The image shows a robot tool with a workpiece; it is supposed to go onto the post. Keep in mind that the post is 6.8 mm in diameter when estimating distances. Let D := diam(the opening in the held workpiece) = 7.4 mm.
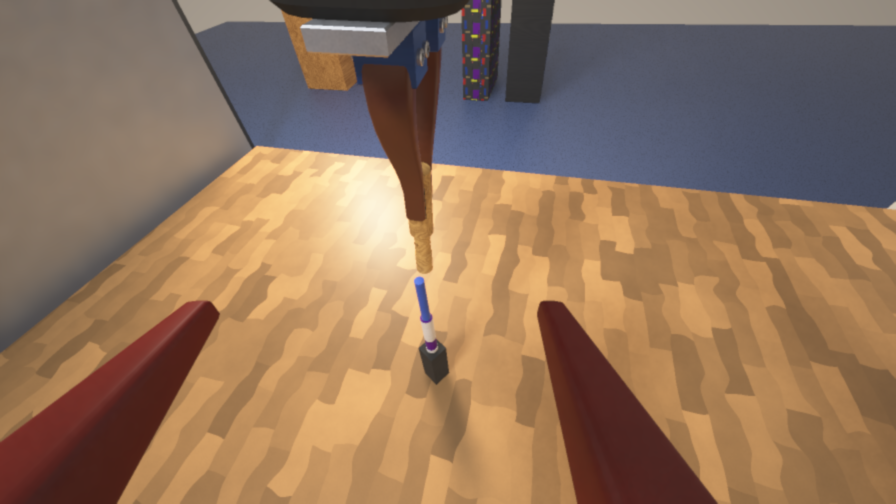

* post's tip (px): (419, 280)
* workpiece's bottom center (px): (424, 268)
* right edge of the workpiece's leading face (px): (432, 266)
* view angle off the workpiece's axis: 40 deg
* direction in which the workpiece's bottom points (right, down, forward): [0.00, 0.68, 0.73]
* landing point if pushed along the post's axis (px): (424, 269)
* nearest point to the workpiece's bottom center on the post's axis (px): (418, 279)

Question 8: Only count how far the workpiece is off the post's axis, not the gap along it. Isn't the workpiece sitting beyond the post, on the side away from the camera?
Yes

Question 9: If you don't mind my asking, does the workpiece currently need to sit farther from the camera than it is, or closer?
closer

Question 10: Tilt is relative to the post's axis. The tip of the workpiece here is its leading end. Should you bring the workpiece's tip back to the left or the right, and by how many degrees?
The right, 3°

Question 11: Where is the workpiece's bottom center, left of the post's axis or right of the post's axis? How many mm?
right, 5.2 mm

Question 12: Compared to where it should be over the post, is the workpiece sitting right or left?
right
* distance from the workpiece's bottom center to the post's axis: 10.3 mm
